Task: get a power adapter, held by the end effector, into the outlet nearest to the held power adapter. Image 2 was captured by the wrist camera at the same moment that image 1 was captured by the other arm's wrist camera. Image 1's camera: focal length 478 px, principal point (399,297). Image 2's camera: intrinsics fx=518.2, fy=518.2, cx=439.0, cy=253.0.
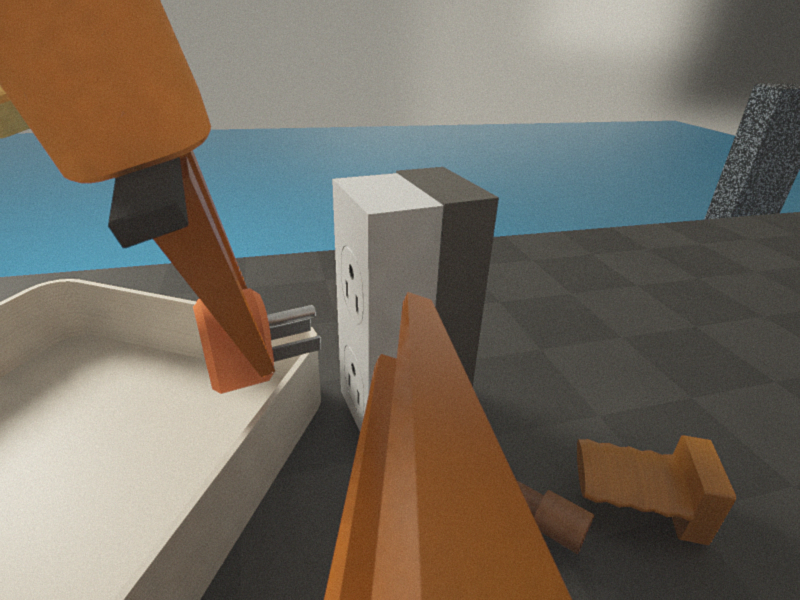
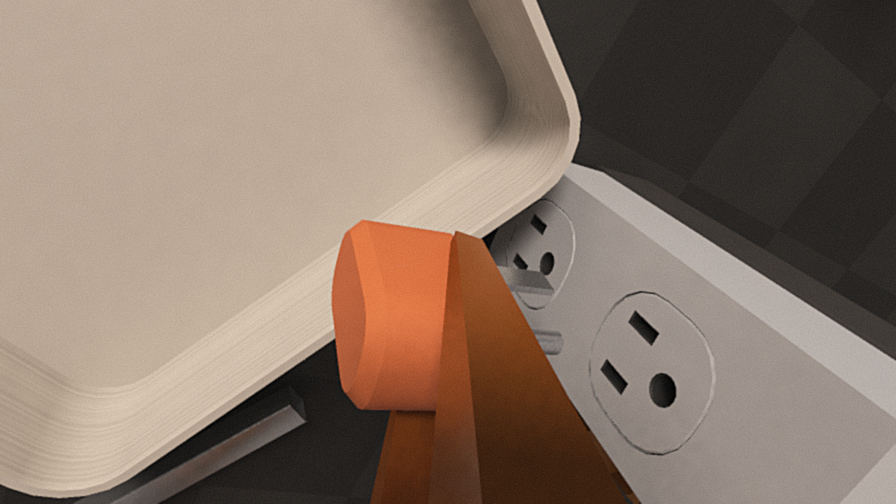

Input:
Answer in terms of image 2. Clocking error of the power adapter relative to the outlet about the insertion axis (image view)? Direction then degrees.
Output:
CW 5 deg

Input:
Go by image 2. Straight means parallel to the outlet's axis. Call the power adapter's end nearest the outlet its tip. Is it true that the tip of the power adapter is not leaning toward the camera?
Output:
No

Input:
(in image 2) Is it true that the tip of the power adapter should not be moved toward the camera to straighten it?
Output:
Yes

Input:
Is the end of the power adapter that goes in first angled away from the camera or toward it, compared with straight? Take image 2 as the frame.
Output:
toward

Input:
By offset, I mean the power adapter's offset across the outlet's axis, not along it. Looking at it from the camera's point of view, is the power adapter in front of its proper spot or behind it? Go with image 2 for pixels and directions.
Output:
behind

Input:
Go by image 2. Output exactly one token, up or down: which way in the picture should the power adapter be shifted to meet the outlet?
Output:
down

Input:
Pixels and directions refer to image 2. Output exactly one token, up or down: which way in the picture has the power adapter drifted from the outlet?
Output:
up

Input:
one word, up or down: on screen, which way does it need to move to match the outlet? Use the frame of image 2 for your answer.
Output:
down

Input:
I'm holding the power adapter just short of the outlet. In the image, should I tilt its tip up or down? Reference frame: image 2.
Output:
Down
